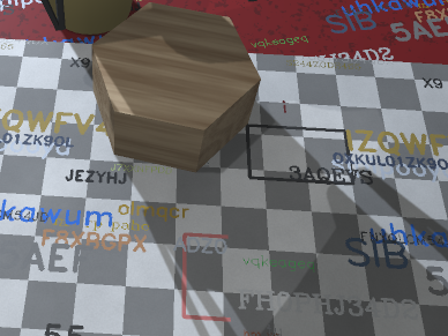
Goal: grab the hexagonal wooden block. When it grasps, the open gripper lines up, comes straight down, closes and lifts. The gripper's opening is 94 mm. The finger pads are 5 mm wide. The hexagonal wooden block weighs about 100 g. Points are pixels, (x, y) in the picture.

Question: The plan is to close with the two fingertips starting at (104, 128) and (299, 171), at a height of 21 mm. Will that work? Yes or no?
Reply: No
